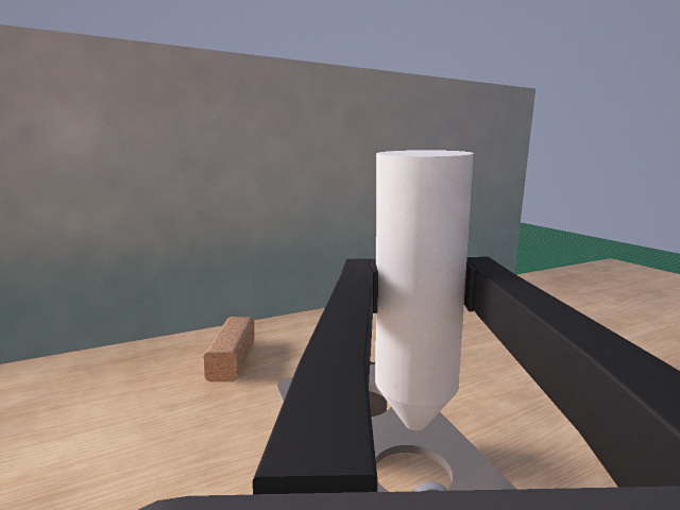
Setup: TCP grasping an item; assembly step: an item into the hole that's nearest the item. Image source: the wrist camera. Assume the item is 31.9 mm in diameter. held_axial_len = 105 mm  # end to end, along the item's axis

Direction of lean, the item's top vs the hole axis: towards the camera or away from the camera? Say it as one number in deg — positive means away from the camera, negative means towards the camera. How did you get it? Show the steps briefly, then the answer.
Tip at (415, 424)
50 mm back along its center line: (419, 307)
If it were straight, that would be at (423, 305)
The difference has a component of 2.0 px towards the camera
At about 0.91 px/mm, that's 2.0 / 0.91 = 2.2 mm
Its top leans asin(2.2 / 50) = 3° that way, so its tip points away from the camera
Final answer: -3
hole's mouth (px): (412, 470)
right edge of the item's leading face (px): (425, 425)
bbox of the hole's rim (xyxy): [373, 445, 452, 499]
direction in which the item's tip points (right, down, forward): [0.01, 0.96, 0.28]
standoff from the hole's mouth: 22.5 mm
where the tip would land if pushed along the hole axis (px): (412, 472)
